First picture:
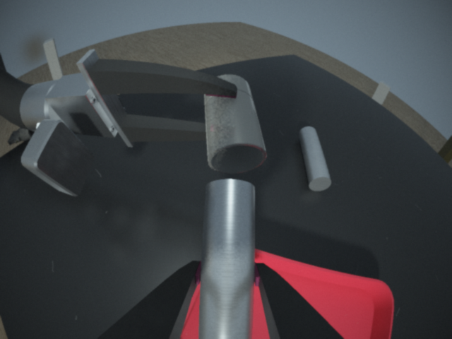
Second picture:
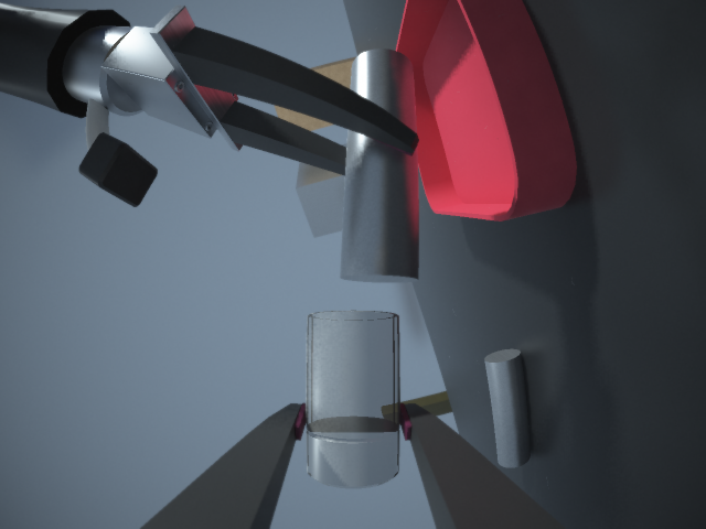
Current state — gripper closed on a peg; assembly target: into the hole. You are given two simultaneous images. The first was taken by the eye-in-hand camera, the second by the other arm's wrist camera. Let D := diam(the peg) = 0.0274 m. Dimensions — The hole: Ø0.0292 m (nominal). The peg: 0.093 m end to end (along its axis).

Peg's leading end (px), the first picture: [230, 188]
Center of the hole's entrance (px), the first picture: [237, 160]
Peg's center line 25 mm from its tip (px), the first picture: [229, 232]
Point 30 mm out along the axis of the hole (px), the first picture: [245, 213]
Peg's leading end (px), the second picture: [379, 279]
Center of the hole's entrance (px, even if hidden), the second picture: [352, 316]
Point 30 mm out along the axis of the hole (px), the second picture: [352, 236]
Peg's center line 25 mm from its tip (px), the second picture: [381, 210]
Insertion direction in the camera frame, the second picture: [0.00, 0.96, -0.27]
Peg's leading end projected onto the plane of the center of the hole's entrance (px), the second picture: [379, 314]
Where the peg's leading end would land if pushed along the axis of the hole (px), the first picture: [228, 169]

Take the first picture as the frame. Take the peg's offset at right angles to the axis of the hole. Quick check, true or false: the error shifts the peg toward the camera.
False

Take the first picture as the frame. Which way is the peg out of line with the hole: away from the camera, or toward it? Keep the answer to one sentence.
It is out of line away from the camera.

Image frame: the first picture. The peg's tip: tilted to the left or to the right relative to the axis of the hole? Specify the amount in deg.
8° right

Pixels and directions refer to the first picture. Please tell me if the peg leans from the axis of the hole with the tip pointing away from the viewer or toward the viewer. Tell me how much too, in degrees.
2° toward

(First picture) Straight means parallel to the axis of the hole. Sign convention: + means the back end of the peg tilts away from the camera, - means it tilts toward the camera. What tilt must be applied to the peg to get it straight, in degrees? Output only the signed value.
-2

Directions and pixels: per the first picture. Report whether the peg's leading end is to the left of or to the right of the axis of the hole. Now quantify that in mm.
6.0 mm left

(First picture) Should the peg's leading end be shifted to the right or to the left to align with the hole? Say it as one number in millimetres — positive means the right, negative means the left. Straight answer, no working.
+6.0

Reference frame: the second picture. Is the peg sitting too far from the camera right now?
No

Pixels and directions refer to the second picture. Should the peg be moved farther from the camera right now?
Yes
